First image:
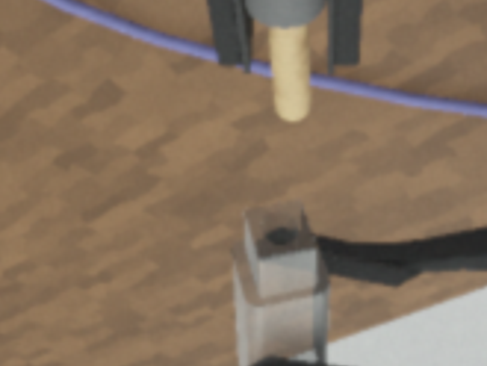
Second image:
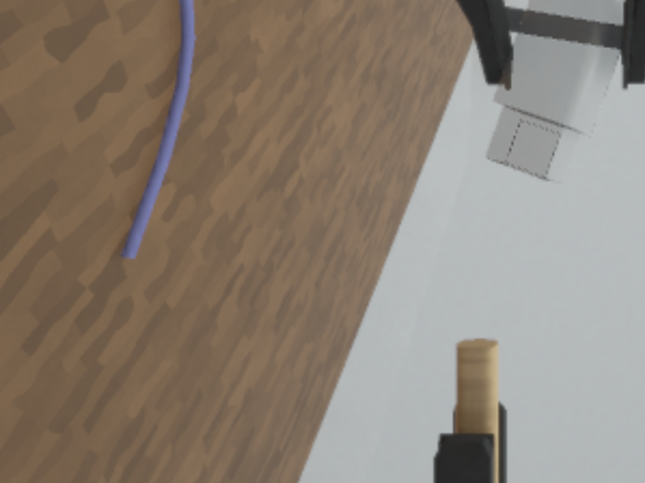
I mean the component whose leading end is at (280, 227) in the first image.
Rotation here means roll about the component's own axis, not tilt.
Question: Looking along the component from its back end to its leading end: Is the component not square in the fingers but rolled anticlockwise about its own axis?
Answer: no

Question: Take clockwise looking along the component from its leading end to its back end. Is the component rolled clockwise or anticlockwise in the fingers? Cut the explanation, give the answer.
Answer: anticlockwise
